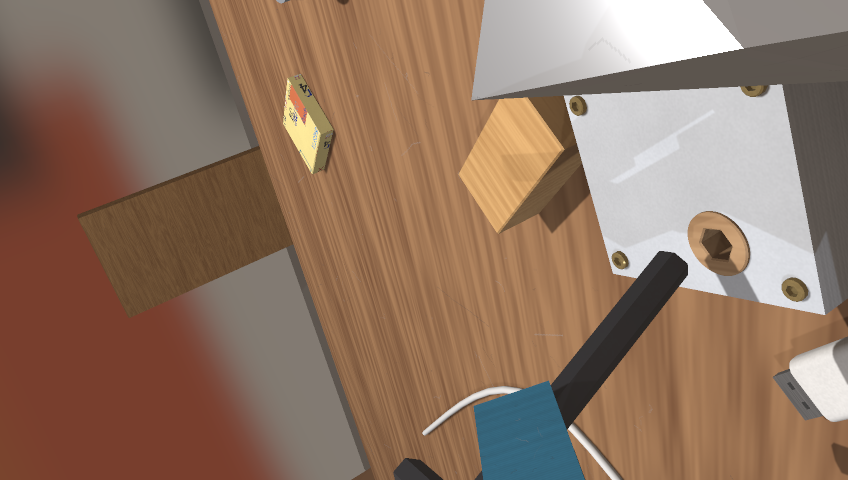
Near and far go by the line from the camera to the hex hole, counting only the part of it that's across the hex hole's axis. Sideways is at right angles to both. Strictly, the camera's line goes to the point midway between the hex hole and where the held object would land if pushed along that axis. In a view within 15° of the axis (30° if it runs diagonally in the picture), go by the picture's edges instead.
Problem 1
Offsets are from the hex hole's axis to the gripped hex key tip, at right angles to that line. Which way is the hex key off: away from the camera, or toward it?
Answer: away

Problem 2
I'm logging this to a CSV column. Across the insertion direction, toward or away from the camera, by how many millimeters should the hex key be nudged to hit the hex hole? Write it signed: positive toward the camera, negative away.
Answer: 2.6

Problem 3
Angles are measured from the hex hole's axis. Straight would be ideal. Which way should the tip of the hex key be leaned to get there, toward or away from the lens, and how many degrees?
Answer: Away from the lens, 11°

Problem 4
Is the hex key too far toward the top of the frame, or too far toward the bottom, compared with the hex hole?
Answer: Too far toward the top

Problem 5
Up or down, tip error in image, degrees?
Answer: Up 18°

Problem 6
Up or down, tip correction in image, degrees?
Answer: Down 18°

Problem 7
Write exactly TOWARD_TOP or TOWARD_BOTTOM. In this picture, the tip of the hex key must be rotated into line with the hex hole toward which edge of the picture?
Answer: TOWARD_BOTTOM
